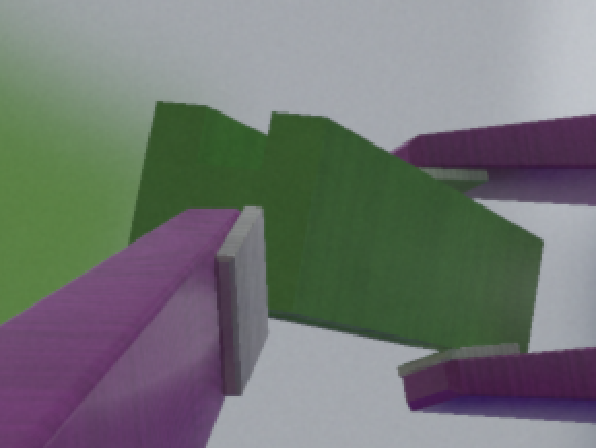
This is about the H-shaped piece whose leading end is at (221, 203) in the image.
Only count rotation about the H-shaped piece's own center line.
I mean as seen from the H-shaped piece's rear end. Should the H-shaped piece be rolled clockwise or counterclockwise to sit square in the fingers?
clockwise
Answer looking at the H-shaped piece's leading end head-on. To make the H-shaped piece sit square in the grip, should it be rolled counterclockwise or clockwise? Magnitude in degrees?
counterclockwise, 19.7°
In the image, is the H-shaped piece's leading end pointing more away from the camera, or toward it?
toward
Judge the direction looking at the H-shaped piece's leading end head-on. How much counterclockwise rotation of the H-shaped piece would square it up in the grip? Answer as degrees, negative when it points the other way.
19.7
